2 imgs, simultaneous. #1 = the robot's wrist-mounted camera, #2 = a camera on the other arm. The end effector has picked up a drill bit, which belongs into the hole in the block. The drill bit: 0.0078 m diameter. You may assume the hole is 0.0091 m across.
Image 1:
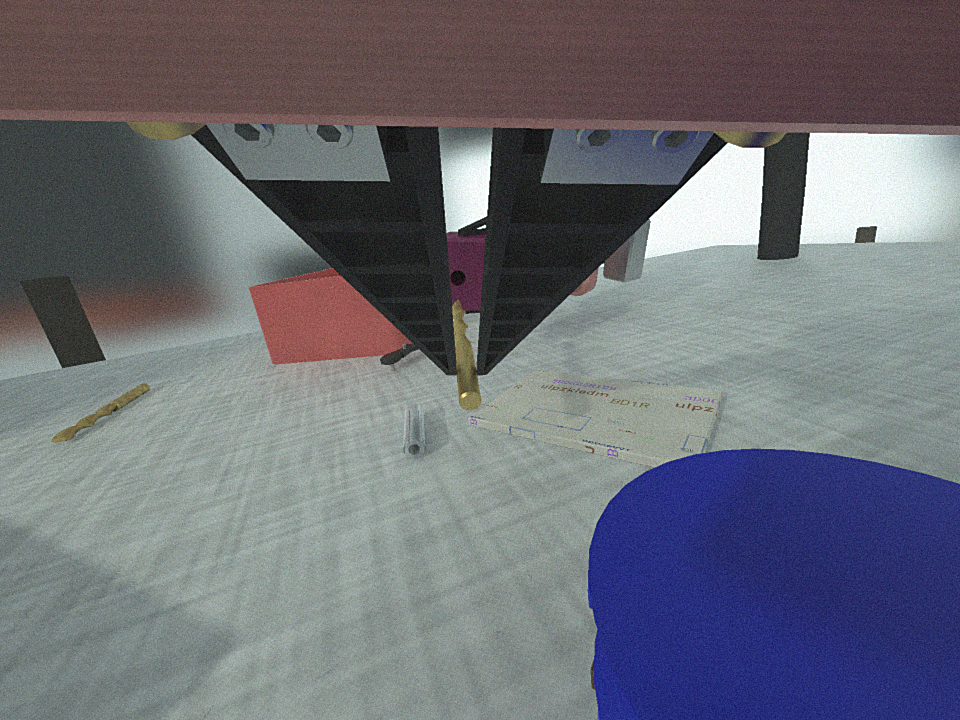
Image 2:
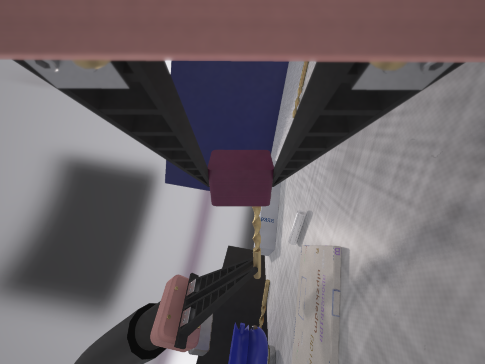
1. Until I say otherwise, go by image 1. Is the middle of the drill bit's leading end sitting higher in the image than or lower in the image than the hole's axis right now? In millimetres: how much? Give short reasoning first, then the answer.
Leading end at (458, 306), hole at (458, 278)
Gap along the axis ≈ 16.2 mm
Pushed straight in, it lands at (458, 298)
Its miss has a component of 20.6 px down in the image
Scale that way ≈ 1.68 px/mm
Offset = 20.6 / 1.68 = 12.3 mm
So: lower, 12.3 mm
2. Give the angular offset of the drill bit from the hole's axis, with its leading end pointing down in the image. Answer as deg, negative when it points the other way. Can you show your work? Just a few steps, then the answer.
Leading end at (458, 306)
50 mm back along its center line: (462, 344)
If it were straight, that would be at (456, 339)
The difference has a component of 5.2 px down in the image
At about 2.1 px/mm, that's 5.2 / 2.1 = 2.5 mm
Its tail end leans asin(2.5 / 50) = 3° that way, so its leading end points up in the image
So: -3
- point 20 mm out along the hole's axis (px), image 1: (457, 286)
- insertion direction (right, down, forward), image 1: [-0.03, -0.41, 0.91]
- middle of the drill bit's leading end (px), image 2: (256, 206)
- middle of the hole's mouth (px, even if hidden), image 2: (242, 191)
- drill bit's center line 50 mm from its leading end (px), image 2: (256, 247)
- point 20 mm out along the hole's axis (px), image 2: (242, 209)
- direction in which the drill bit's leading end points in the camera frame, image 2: [-0.04, -0.85, -0.52]
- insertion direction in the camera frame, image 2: [0.01, -0.82, -0.57]
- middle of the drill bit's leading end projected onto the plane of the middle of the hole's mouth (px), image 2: (257, 191)
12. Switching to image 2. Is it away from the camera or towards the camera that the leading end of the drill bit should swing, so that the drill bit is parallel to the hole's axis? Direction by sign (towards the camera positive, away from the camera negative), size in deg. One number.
3
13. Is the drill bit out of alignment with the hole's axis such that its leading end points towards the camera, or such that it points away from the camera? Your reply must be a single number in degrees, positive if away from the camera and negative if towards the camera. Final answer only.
3
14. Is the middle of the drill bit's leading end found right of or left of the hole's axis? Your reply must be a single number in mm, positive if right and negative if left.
12.3
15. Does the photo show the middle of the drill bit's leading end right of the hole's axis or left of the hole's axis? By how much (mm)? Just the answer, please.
right, 12.3 mm
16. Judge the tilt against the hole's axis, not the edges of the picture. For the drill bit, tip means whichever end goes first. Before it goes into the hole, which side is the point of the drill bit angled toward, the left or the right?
It's angled toward the left.
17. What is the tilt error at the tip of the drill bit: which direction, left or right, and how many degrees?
Left, 3°
